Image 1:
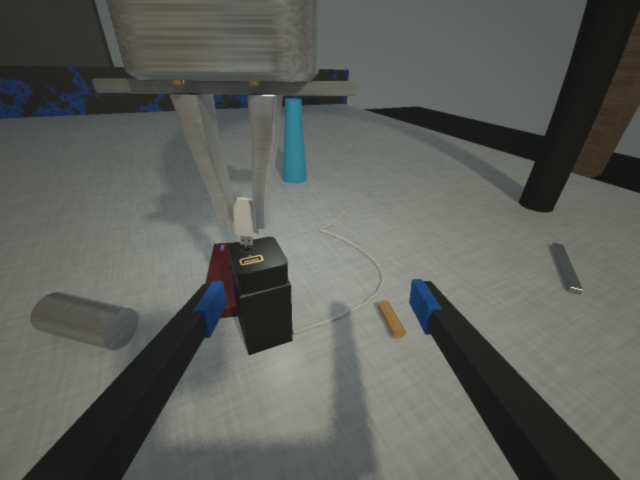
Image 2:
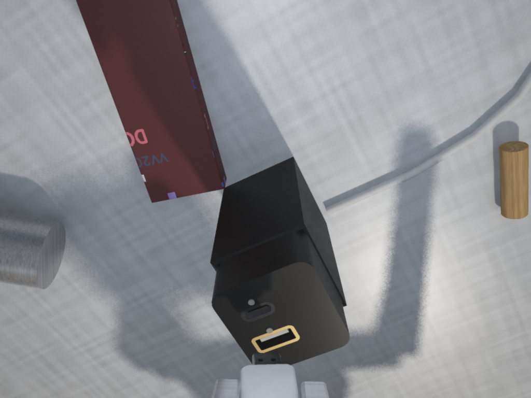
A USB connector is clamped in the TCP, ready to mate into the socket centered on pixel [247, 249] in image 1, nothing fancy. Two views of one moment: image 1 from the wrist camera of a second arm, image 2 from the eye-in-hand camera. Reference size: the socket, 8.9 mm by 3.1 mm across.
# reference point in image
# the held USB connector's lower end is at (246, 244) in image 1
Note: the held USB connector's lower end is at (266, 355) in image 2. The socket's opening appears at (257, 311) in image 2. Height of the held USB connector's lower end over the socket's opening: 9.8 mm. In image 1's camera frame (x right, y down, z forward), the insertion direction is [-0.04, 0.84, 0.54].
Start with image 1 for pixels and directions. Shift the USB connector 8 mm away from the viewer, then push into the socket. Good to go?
Not yet. Swing the USB connector's rear end 5 deg to the left and 6 deg toward the viewer, pivoting on its tip. Twist it 27 deg anticlockwise, as seen from its rear end. Then make that move, and push it straight in.
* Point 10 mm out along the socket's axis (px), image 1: (245, 237)
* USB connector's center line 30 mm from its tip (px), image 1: (245, 199)
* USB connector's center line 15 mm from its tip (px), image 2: (269, 394)
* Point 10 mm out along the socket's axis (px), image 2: (257, 336)
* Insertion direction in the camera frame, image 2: [0.00, -0.46, 0.89]
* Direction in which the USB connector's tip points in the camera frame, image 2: [-0.05, -0.34, 0.94]
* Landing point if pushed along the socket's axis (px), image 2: (266, 331)
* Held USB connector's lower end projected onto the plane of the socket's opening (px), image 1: (248, 256)

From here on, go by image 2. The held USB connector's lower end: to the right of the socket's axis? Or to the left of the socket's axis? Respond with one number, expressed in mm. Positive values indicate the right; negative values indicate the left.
3

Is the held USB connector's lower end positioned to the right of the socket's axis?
Yes
